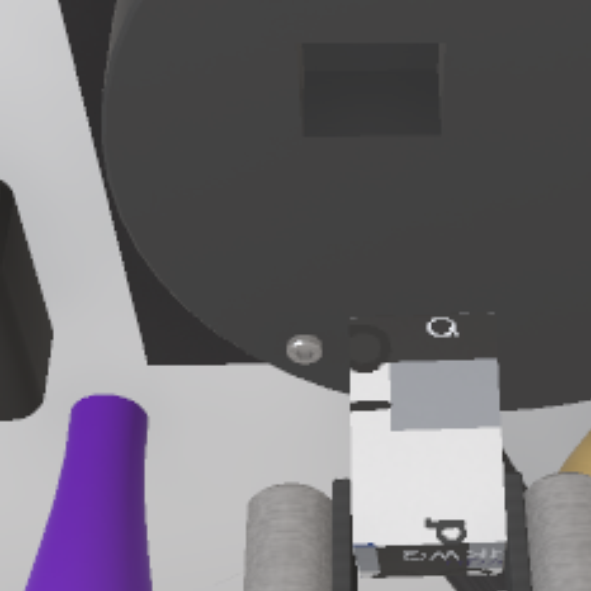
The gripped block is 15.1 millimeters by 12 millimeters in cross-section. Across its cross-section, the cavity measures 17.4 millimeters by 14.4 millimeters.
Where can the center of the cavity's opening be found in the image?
(371, 91)

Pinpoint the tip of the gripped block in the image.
(423, 339)

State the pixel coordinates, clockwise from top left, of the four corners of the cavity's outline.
(295, 43), (444, 42), (441, 135), (302, 136)

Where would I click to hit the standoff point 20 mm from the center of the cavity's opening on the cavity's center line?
(373, 211)

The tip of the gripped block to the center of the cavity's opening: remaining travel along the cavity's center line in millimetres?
37.9 mm

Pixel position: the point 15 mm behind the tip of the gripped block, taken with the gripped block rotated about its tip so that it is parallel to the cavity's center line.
(427, 454)

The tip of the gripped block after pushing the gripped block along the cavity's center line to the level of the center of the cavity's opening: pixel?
(413, 97)

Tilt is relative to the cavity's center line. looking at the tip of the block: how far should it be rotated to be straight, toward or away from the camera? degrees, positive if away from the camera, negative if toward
+14°

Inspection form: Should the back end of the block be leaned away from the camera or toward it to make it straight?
The back end should be leaned 14° toward the camera.

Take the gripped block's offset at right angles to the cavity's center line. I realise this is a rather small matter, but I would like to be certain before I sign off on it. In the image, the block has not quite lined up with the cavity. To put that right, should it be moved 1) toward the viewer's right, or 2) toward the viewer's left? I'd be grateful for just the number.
2
